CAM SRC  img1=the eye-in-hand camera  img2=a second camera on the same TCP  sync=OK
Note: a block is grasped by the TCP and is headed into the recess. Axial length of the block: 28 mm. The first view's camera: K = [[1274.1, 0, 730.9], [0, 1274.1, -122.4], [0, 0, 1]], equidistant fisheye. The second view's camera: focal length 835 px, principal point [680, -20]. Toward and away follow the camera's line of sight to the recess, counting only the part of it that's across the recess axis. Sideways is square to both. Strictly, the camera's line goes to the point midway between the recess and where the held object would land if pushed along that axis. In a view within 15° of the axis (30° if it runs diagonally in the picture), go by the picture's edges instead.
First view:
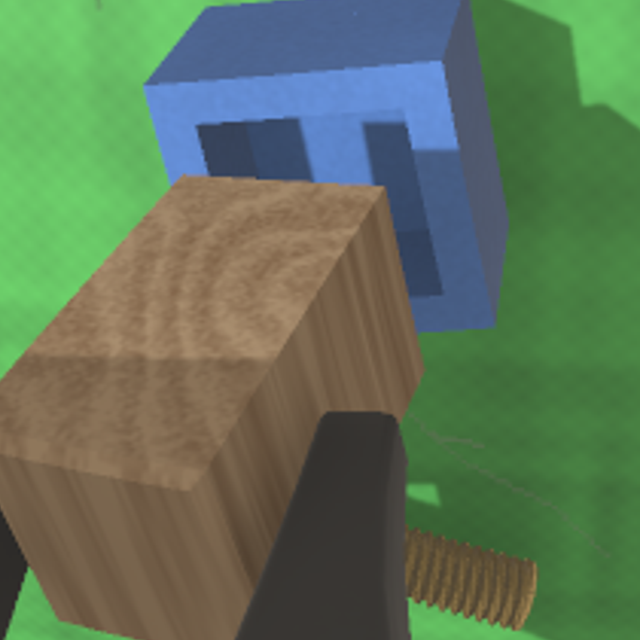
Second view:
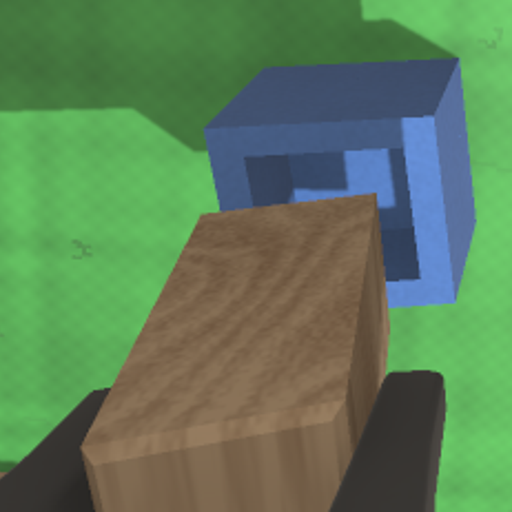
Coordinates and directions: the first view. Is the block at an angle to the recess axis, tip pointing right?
Yes

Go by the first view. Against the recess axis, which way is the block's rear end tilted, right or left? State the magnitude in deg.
Left, 8°

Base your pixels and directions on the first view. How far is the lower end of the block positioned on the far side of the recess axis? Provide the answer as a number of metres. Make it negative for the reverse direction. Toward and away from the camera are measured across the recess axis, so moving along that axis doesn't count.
-0.001

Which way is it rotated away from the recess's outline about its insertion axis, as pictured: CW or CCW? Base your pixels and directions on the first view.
CW

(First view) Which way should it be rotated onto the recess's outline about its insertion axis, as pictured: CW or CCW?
CCW

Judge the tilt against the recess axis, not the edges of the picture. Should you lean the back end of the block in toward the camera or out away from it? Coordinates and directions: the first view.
toward

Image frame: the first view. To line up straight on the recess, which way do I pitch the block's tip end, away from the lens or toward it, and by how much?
Away from the lens, 6°
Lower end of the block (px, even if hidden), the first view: [307, 268]
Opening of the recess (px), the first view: [320, 213]
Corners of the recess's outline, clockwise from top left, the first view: [195, 124], [403, 108], [444, 295], [246, 306]
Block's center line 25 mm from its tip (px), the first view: [143, 520]
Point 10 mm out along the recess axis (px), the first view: [290, 287]
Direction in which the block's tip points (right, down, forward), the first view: [0.09, -0.30, 0.95]
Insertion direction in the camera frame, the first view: [-0.09, -0.27, 0.96]
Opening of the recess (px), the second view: [335, 220]
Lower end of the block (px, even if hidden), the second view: [301, 268]
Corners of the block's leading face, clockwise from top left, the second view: [214, 216], [369, 197], [381, 316], [234, 339]
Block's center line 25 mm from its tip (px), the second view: [243, 483]
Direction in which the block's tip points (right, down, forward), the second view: [-0.26, -0.26, 0.93]
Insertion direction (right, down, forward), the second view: [-0.09, -0.29, 0.95]
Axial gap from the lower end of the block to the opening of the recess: 0.008 m
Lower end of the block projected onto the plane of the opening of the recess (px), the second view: [327, 221]
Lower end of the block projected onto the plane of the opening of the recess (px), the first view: [329, 210]

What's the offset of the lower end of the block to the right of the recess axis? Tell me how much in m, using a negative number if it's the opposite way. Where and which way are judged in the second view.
-0.001

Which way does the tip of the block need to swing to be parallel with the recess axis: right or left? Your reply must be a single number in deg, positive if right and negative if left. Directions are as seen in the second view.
8

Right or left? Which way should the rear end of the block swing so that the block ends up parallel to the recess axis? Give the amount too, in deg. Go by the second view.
Left, 8°
